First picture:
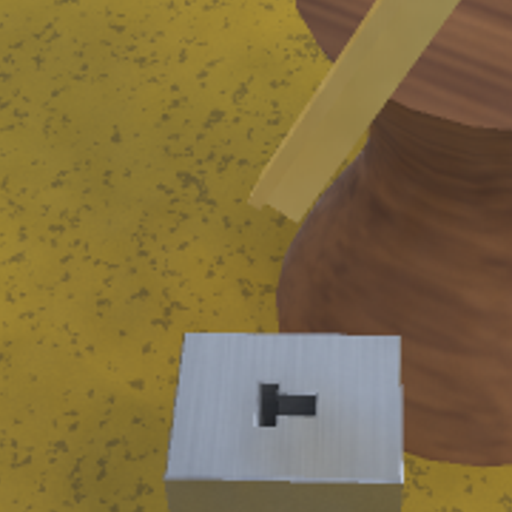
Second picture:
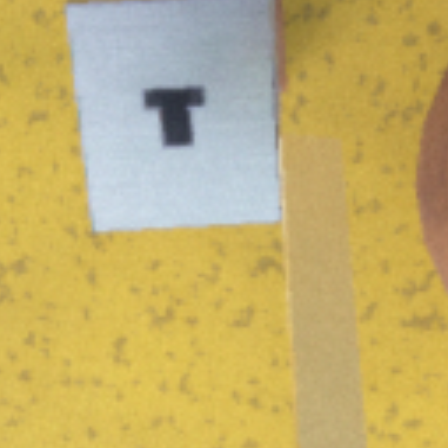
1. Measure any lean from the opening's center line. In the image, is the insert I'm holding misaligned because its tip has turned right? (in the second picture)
No
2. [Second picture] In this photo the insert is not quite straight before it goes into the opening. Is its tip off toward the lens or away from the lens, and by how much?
Toward the lens, 30°
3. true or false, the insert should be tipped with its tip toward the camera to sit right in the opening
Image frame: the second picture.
false
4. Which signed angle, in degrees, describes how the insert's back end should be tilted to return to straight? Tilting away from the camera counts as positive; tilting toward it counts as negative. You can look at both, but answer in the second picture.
-30°
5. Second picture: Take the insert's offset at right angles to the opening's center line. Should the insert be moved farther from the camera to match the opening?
Yes
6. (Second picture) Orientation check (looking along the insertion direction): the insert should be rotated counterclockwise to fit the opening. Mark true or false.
True
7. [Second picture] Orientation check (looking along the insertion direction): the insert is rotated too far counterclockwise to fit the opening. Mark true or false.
False
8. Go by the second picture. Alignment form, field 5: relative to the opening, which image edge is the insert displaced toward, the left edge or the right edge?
Right edge
